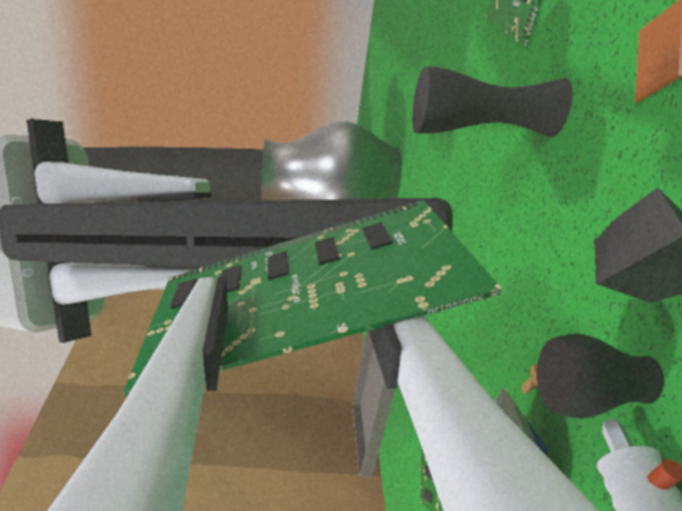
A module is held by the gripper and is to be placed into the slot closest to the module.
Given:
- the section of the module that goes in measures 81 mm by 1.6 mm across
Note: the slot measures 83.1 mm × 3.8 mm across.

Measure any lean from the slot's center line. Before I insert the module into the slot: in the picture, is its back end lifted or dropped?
Dropped
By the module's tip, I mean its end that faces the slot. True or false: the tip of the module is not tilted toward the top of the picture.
False
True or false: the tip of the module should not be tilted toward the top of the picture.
True
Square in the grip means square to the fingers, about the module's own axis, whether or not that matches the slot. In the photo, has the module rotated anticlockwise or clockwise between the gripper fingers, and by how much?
It has rotated 17° anticlockwise between the fingers.
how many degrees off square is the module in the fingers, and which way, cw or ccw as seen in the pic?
17° ccw
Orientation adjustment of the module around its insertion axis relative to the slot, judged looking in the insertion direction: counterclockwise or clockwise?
clockwise
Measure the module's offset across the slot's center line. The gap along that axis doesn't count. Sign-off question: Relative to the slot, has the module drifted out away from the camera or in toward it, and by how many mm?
In toward the camera, 2.8 mm
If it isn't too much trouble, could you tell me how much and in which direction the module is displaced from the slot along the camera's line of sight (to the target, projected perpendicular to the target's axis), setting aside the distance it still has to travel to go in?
2.8 mm toward the camera
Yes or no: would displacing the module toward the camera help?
No
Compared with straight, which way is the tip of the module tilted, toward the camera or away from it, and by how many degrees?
Away from the camera, 16°
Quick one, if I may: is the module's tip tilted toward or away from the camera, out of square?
Away
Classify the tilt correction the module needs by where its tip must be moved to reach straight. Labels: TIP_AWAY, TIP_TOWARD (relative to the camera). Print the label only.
TIP_TOWARD
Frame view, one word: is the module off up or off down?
up
